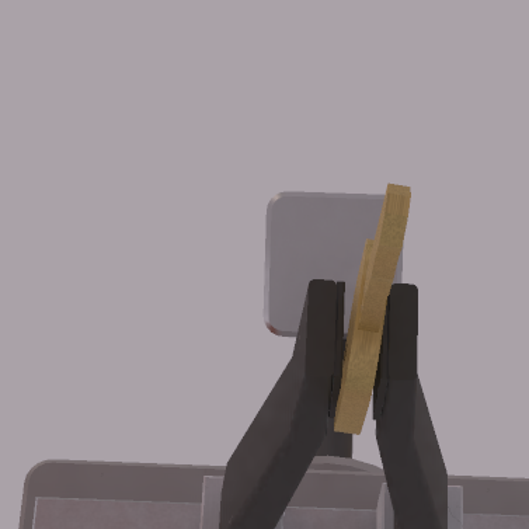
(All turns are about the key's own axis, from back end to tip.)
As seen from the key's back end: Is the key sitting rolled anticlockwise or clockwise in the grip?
Anticlockwise
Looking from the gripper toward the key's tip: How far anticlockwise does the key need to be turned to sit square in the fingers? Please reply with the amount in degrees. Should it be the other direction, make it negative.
-6.3
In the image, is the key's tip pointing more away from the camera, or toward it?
Toward
